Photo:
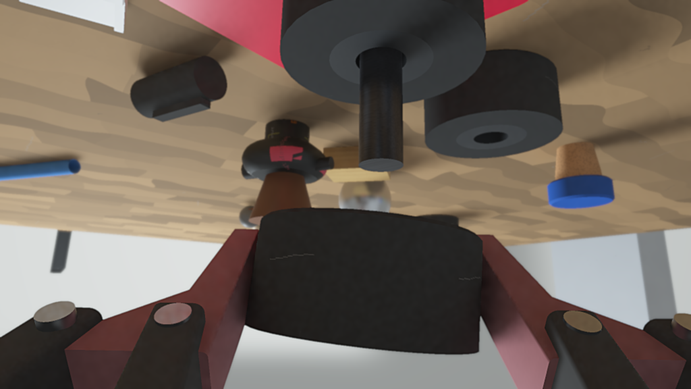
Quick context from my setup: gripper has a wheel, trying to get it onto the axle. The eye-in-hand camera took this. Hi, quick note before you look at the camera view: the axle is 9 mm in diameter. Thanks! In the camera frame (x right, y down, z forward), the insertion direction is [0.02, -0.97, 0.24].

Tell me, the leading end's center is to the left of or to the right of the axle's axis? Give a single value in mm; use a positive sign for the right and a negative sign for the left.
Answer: -2.2
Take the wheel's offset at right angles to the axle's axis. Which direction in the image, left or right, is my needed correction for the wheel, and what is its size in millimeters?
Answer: Right, 2.2 mm
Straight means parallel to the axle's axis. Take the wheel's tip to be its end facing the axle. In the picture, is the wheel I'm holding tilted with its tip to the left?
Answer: No
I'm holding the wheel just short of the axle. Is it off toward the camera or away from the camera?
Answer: It's off away from the camera.
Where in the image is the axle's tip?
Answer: [380, 165]
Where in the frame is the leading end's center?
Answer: [369, 230]
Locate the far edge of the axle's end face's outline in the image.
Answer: [380, 172]
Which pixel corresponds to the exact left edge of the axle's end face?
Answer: [358, 165]
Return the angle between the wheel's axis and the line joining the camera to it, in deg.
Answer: 81
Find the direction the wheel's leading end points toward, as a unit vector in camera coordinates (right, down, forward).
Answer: [0.11, -0.97, 0.23]
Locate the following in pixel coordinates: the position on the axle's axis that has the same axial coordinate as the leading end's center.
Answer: [380, 229]
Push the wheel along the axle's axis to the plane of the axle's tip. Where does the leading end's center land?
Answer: [370, 168]
